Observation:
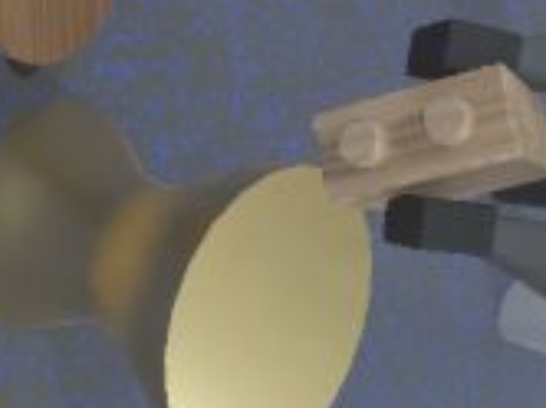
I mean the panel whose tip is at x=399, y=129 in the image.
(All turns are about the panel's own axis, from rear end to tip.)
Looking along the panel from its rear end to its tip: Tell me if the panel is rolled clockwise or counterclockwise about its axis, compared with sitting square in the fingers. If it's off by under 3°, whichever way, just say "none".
Clockwise
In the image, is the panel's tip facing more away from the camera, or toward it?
Toward
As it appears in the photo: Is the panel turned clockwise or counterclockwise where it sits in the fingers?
Counterclockwise
